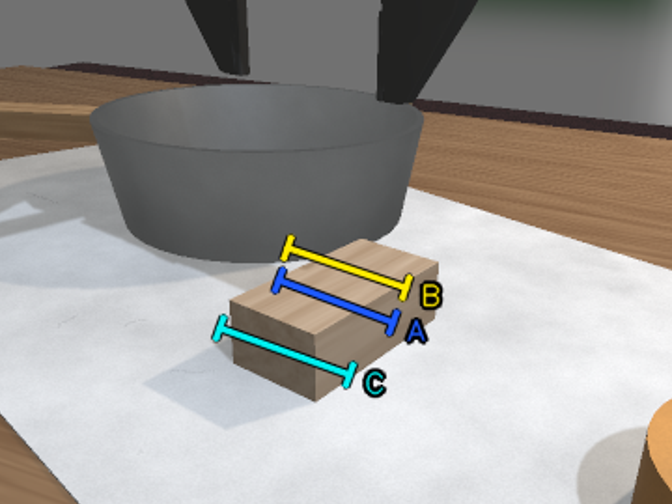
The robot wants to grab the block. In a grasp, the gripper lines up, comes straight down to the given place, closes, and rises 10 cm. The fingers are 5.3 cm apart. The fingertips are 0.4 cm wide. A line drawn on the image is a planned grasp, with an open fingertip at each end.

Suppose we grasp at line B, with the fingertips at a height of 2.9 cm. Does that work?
No
